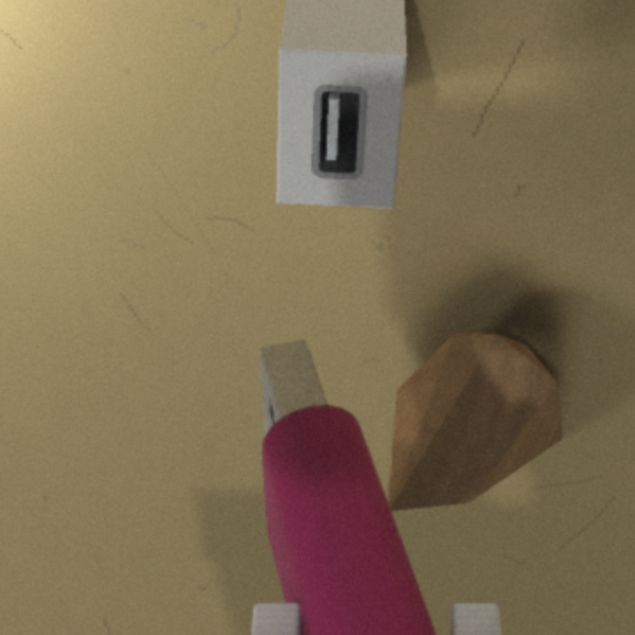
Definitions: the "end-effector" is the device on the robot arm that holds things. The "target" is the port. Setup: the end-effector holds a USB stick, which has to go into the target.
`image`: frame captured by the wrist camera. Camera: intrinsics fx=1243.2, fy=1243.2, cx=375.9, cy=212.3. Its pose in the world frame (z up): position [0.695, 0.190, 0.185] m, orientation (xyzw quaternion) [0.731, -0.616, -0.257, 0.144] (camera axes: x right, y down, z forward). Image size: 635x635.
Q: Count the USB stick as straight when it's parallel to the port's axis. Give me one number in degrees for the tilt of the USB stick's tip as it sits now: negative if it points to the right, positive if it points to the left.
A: +15.0°
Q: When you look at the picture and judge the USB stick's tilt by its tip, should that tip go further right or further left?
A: The tip should go further right.
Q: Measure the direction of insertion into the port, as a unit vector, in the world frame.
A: [-0.01, 0.20, -0.98]
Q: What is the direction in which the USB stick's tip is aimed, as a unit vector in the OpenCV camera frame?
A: [-0.26, -0.54, 0.80]
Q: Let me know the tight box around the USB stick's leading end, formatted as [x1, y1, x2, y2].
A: [258, 337, 309, 438]
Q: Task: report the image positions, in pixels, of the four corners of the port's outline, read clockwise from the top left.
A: (321, 90), (360, 92), (355, 173), (318, 171)
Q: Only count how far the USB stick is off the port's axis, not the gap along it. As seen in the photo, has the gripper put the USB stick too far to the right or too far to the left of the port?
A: It has put it too far to the left.
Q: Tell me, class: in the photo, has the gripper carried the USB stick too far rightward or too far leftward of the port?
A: It has carried it too far leftward.
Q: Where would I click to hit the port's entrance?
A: (339, 133)
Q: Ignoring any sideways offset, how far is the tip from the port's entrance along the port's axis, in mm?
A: 57.7 mm
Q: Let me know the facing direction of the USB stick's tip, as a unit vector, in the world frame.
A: [-0.02, 0.45, -0.89]
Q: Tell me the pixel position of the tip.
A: (284, 389)
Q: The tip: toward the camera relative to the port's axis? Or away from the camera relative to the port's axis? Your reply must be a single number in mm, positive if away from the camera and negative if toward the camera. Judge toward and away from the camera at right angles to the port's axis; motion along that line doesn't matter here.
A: -4.0
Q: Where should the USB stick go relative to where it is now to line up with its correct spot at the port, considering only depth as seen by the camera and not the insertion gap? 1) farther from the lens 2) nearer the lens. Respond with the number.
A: 1
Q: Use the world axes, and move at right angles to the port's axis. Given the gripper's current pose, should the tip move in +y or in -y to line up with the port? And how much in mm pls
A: 4.1 mm -y
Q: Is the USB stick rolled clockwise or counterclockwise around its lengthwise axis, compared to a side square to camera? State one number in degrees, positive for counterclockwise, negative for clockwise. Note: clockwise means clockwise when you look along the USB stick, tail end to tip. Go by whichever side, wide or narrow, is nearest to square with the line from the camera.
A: -10.4
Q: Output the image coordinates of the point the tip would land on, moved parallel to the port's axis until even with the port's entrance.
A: (311, 105)
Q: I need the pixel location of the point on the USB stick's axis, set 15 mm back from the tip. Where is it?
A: (319, 502)
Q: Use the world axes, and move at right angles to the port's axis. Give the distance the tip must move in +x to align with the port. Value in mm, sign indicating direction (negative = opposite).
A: -3.9
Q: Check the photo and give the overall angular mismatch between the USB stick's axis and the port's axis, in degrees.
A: 15.1
